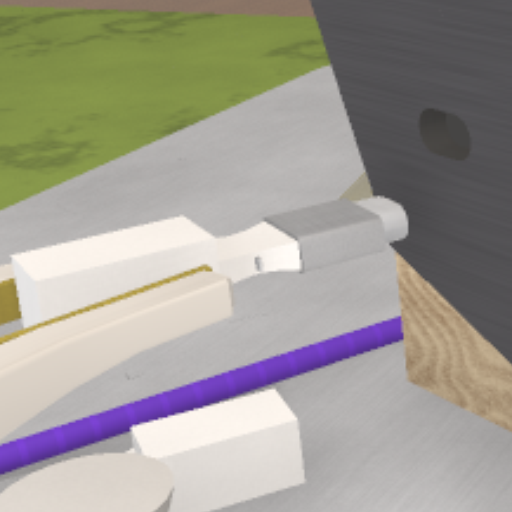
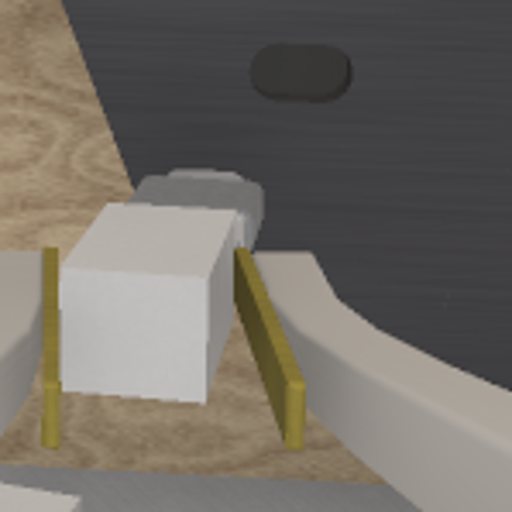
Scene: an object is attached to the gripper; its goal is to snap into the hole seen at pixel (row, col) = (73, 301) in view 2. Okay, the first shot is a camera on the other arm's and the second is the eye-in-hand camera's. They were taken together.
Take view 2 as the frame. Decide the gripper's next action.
Tilt the object's rear end 9 deg right, pivoting on its tip. Shift the object 13.2 mm right and 16.5 mm up in the image. Then push it straight in.
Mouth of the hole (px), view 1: [444, 134]
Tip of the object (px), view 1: [392, 216]
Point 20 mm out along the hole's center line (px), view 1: [346, 162]
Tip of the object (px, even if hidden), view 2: [206, 191]
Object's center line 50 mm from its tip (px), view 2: [151, 298]
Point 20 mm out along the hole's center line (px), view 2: [314, 101]
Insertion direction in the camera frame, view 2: [0.06, -0.17, 0.98]
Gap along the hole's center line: 3.6 mm
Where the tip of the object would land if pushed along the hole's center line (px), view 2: [205, 185]
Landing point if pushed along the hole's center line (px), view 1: [408, 211]
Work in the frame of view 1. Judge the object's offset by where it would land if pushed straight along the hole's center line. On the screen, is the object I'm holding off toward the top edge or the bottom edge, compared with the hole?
bottom
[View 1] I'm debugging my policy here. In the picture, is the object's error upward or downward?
Downward
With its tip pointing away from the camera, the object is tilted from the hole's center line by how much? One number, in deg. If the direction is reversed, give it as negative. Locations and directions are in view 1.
-8
